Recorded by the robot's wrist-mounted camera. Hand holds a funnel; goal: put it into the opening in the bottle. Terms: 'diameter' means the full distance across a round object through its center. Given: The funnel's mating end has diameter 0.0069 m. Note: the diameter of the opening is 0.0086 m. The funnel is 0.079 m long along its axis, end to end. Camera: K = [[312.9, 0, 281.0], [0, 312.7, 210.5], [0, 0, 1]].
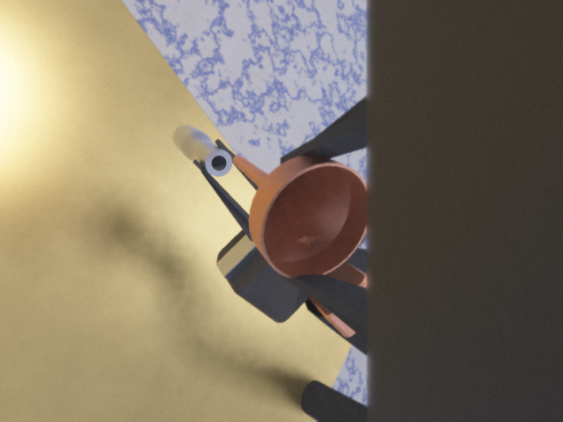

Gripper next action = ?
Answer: Tilt the funnel's tail end 3 degrees up in the image, pivoting on its tip. Move the funnel 4.8 mm left and 5.0 mm down in the image. Then push it straight in.
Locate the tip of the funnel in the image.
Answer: [238, 160]
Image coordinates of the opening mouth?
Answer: [219, 163]
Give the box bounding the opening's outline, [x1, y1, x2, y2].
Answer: [211, 155, 226, 170]
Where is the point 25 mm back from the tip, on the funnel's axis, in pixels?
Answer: [255, 174]
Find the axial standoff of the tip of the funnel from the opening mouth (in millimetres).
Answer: 19.8
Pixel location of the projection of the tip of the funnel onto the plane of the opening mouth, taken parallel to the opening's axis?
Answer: [226, 153]
